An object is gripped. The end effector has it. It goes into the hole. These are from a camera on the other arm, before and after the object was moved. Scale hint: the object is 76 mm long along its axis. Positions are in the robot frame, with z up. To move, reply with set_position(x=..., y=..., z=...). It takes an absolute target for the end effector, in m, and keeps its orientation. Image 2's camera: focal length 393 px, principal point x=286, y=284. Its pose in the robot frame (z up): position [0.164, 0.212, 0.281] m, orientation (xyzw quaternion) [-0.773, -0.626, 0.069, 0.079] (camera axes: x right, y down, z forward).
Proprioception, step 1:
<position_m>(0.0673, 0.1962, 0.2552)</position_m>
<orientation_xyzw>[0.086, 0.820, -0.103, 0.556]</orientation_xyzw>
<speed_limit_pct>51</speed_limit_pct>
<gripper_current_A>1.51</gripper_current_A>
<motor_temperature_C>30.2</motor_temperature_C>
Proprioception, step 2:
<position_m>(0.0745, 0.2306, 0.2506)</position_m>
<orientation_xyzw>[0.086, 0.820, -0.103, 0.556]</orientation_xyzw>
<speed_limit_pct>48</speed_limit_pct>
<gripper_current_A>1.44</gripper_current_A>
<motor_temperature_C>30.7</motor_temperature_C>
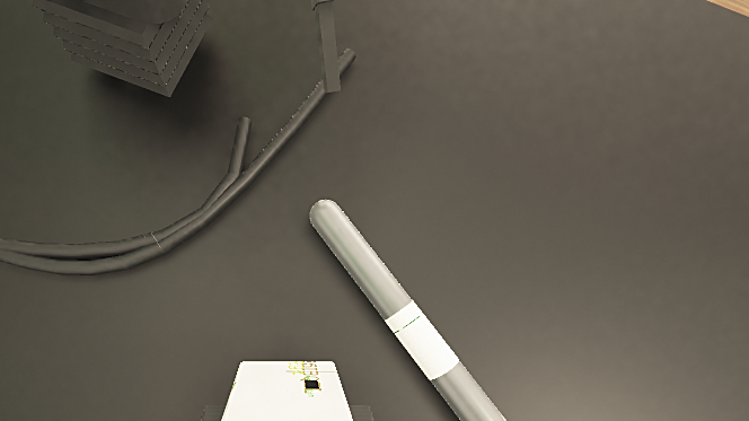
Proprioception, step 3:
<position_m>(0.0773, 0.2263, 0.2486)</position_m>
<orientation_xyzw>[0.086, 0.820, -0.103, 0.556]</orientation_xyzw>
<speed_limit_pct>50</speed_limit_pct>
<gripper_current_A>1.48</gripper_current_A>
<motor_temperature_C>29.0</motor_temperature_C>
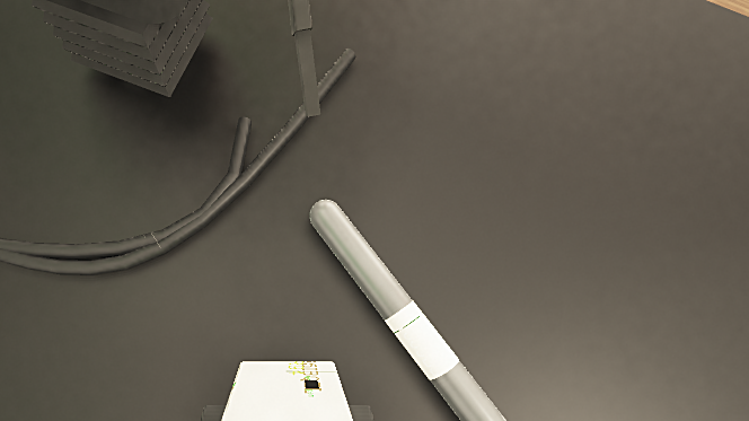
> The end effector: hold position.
set_position(x=0.0773, y=0.2263, z=0.2486)
